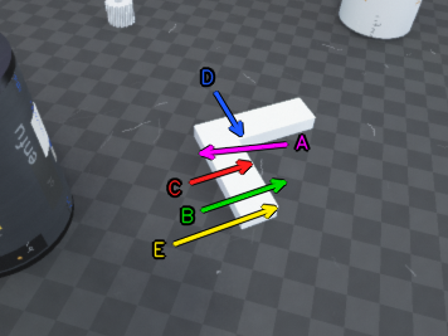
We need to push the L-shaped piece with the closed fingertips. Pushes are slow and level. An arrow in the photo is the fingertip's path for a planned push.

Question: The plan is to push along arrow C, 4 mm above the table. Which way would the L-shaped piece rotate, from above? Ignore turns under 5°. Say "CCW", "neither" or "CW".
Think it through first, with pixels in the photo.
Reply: The push goes from (191, 182) to (249, 164).
In the photo, it goes mostly right.
The center of mass is at (249, 147).
The push's line passes below the center of mass.
Pushing right, below the center of mass, turns it counterclockwise.
Answer: CCW
